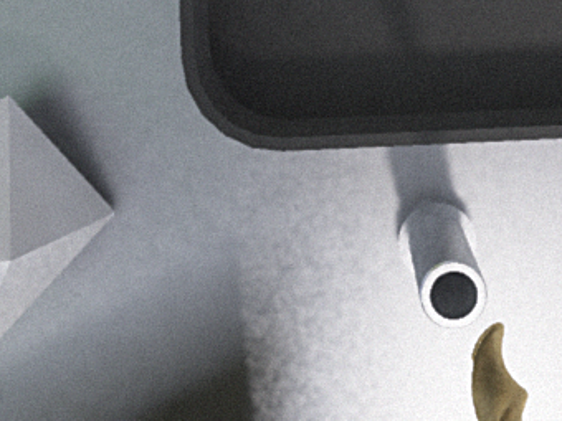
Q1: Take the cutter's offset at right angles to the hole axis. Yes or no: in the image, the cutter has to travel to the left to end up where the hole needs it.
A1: Yes
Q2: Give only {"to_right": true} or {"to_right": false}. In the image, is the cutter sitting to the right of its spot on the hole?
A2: {"to_right": true}
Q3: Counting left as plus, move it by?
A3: 2.8 mm
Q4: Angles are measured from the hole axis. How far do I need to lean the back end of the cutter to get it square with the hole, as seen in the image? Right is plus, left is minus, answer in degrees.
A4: 3.7°
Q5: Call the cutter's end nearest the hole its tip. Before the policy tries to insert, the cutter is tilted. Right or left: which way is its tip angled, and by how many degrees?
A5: Right, 3.7 degrees
